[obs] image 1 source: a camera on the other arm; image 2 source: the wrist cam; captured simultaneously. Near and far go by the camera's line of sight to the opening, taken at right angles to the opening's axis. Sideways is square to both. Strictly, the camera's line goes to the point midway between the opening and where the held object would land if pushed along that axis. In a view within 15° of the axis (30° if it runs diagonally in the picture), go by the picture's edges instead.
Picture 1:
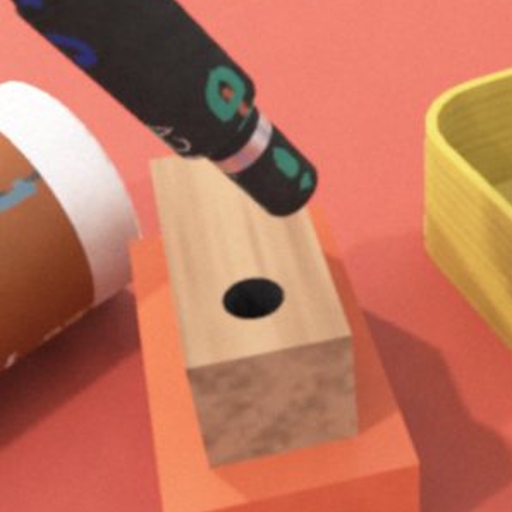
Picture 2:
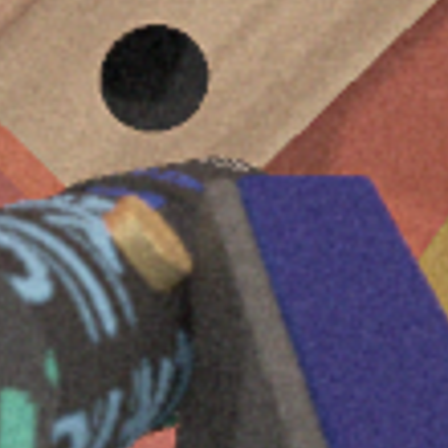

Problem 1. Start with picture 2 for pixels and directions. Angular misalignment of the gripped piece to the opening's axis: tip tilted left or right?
right

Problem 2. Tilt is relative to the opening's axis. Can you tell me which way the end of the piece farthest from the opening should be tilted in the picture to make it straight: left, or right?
Right

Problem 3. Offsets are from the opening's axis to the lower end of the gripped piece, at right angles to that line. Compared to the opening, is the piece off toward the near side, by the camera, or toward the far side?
Toward the far side, 9 mm.

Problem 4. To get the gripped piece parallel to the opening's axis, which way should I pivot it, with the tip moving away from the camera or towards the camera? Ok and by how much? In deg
towards, 30.3°

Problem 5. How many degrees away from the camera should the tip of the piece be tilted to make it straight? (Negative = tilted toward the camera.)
-30.3°

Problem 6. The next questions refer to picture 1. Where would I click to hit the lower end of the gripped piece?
(292, 190)

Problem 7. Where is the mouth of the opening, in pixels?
(253, 298)

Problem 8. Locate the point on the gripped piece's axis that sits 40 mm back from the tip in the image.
(114, 21)

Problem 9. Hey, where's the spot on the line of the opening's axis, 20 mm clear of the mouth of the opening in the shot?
(238, 205)

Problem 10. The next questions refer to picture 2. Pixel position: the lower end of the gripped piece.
(270, 240)

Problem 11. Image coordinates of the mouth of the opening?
(154, 78)

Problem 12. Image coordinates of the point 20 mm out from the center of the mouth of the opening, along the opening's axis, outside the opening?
(201, 162)

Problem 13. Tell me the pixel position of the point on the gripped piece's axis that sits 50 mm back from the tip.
(120, 303)

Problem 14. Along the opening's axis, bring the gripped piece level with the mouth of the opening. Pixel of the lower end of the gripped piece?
(212, 141)

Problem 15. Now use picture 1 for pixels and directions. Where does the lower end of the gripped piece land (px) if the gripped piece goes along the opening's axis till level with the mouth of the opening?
(302, 289)

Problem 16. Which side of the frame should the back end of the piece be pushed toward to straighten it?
Right

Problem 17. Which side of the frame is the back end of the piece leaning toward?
Left
